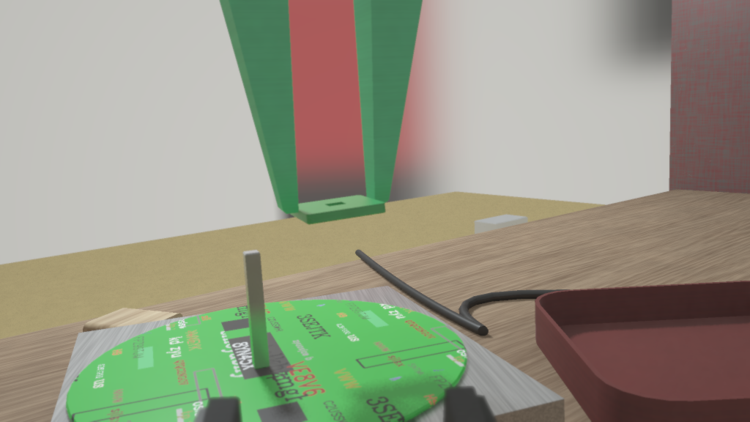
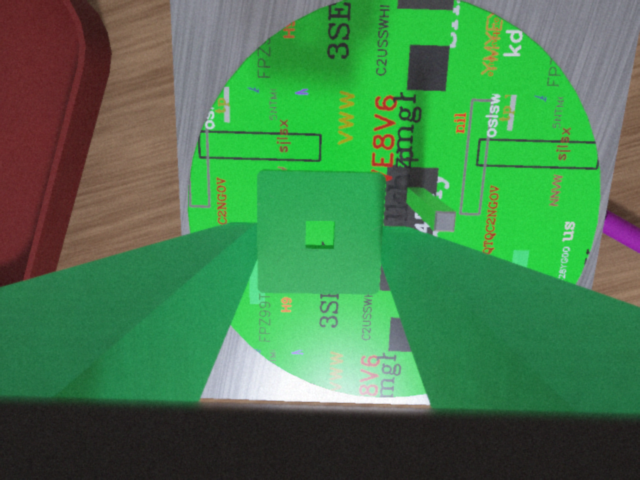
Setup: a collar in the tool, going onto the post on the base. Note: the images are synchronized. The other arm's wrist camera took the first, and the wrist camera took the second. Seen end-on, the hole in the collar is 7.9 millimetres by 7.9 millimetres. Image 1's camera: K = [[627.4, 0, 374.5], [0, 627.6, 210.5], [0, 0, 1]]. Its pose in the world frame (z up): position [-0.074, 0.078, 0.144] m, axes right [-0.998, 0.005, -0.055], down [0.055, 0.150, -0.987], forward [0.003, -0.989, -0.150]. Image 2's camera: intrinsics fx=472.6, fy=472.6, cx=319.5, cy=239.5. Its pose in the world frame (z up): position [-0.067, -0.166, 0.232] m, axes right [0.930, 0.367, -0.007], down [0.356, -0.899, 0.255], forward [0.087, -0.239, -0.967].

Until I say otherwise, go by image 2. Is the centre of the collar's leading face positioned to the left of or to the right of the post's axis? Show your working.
Leading end at [319, 231], post at [445, 221]
Gap along the axis ≈ 12.2 mm
Pushed straight on, it lands at [319, 222]
Its miss has a component of 125.4 px to the left
Scale that way ≈ 3.24 px/mm
Offset = 125.4 / 3.24 = 38.7 mm
Answer: Left
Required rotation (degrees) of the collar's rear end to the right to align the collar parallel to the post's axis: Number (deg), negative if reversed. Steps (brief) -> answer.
Leading end at [319, 231]
10 mm back along its center line: [320, 240]
If it were straight, that would be at [319, 240]
The difference has a component of 1.6 px to the right
At about 3.79 px/mm, that's 1.6 / 3.79 = 0.4 mm
Its rear end leans asin(0.4 / 10) = 2° that way, so its leading end points to the left
Answer: -2
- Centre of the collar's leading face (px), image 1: [336, 213]
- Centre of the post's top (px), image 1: [251, 251]
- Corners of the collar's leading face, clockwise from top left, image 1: [289, 214], [360, 203], [386, 212], [308, 224]
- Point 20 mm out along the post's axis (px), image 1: [247, 204]
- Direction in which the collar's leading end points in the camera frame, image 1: [0.09, 0.98, 0.16]
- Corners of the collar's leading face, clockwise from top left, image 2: [258, 168], [383, 171], [376, 289], [258, 287]
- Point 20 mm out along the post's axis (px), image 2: [464, 238]
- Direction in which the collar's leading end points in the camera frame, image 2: [-0.04, -0.26, 0.97]
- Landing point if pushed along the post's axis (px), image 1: [338, 240]
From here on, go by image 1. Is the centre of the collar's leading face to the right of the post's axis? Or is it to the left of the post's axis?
Right
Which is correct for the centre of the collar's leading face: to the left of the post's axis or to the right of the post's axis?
Right
